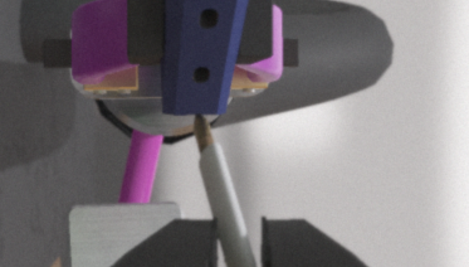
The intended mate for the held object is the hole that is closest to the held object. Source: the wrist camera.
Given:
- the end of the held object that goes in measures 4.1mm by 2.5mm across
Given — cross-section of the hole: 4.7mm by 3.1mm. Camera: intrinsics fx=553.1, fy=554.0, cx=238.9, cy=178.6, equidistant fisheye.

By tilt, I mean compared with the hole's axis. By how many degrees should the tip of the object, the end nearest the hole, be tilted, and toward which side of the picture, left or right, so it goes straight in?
9° to the right

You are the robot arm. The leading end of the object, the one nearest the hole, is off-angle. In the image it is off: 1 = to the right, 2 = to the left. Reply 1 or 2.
2

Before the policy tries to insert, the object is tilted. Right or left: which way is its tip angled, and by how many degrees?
Left, 9 degrees

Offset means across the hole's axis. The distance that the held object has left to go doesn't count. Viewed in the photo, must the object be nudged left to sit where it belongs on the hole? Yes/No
No

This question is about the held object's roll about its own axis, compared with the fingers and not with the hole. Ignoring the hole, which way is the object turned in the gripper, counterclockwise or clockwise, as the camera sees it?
It's turned clockwise in the gripper.

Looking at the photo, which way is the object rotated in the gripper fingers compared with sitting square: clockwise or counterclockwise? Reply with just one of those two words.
clockwise

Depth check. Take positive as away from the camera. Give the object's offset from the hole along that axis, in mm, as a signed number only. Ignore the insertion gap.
-1.1

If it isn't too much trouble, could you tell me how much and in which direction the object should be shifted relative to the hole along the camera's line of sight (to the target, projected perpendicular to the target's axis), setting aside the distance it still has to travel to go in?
1.1 mm away from the camera

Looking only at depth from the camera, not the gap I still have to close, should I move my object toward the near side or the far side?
Toward the far side.
